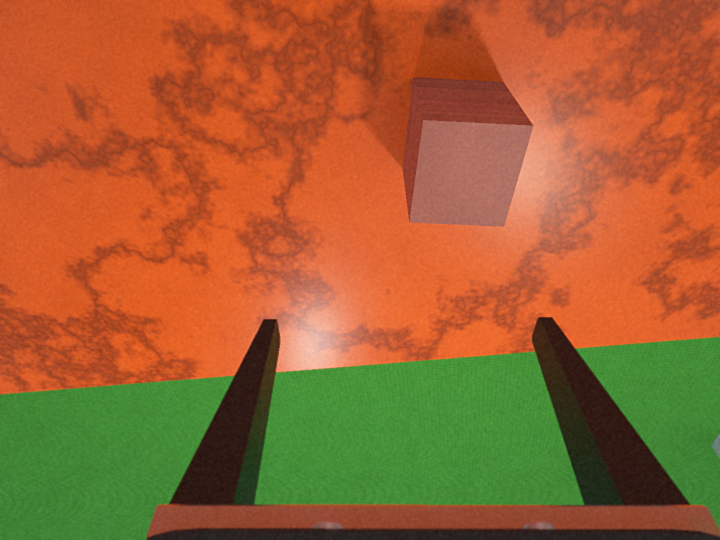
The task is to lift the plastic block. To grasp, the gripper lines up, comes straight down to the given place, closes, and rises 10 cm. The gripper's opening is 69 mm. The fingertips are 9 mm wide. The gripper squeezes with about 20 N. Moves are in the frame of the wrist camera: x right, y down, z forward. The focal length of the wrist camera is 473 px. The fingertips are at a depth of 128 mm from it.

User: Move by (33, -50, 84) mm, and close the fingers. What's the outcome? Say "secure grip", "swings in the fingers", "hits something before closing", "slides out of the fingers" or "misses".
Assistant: secure grip
